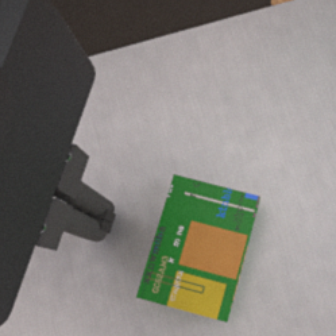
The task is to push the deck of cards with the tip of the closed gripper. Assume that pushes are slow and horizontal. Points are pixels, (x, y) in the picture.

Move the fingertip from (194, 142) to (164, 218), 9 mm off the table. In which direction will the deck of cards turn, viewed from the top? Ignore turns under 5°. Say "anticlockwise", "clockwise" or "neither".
anticlockwise
